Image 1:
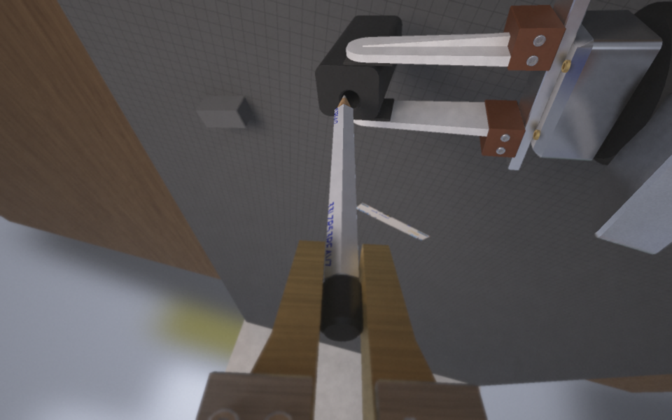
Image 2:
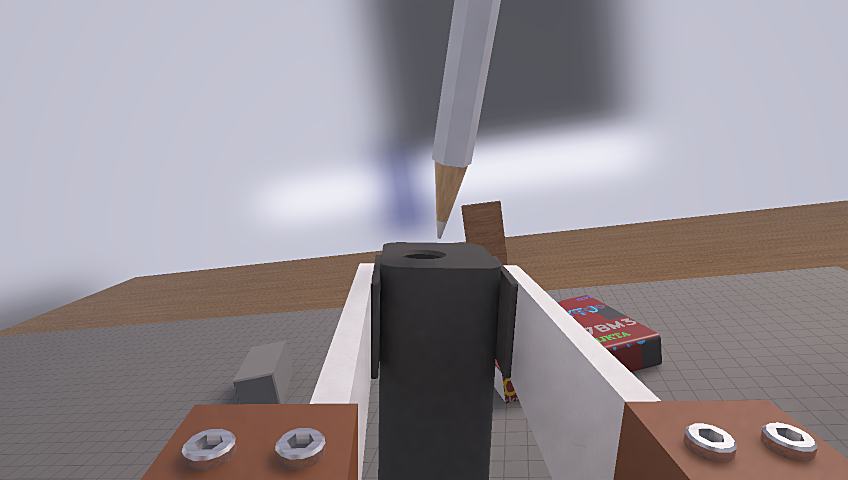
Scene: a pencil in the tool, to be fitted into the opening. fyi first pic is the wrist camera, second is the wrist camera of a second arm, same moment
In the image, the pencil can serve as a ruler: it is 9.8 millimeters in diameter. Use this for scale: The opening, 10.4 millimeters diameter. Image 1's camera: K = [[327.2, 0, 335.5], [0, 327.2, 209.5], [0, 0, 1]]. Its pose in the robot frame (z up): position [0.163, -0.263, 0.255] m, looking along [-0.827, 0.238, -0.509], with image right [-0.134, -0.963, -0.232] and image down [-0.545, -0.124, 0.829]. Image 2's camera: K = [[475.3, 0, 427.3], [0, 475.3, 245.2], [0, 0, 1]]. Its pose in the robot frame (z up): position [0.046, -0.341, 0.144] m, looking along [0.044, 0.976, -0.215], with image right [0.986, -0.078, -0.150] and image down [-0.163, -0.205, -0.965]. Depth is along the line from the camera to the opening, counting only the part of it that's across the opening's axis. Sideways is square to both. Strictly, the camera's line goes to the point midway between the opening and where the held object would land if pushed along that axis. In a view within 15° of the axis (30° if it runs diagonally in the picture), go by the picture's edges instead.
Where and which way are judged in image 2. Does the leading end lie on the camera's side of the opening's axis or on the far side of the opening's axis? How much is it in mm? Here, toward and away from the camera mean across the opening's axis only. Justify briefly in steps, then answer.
Image 2: leading end at [439, 238], opening at [422, 254]
Image 1: leading end at [344, 96], opening at [349, 100]
Let g be the gap along the axis, d the offset away from image 2's camera, and s the offset to the right in image 2
s ≈ 4.2 mm
In image 2 it looks 4.3 mm out along the axis: 0.98 g + 0.19 d = 4.3
In image 1 it looks -3.5 mm across the axis (right is positive): -0.92 d - 0.39 s = -3.5
Solving: g = 4.0 mm, d = 2.0 mm
So: 2.0 mm to the far side
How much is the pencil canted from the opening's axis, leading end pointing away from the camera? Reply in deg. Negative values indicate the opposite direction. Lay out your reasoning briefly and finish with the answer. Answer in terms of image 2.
If it were straight, the pencil would be seen about 81° from end-on
It's seen about 66° from end-on
Its tail end leans 81 - 66 = 15° towards the camera, so its leading end points away from the camera
So: 15
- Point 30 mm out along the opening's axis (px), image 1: [333, 132]
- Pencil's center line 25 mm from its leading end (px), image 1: [344, 118]
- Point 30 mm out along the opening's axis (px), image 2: [425, 135]
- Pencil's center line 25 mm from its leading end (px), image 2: [454, 143]
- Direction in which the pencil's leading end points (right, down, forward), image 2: [-0.14, 0.90, 0.42]
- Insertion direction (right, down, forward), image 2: [-0.03, 0.98, 0.17]
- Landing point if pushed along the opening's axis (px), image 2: [438, 253]
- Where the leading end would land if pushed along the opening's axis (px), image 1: [346, 92]
